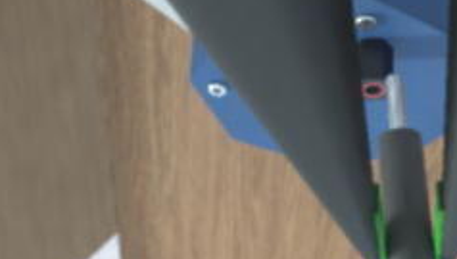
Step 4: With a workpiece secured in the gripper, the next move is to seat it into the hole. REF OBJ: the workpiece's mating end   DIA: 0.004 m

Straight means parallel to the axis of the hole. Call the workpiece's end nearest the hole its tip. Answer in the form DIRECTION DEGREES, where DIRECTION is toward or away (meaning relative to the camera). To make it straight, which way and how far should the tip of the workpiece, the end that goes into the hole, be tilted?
toward 2

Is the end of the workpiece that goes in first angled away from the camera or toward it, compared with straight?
away

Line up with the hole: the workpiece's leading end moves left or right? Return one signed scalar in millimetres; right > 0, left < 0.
-5.2

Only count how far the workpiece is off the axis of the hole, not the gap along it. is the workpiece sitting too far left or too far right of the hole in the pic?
too far right

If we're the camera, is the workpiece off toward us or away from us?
toward us

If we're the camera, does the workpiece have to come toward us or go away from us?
away from us

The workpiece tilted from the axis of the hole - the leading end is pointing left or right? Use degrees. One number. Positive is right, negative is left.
-3
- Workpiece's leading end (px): [393, 77]
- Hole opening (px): [373, 90]
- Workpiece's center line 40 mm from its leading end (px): [407, 223]
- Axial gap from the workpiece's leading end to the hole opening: 1.1 mm
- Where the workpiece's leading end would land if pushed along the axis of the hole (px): [393, 73]
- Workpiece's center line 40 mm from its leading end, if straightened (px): [398, 227]
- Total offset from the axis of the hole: 8.6 mm
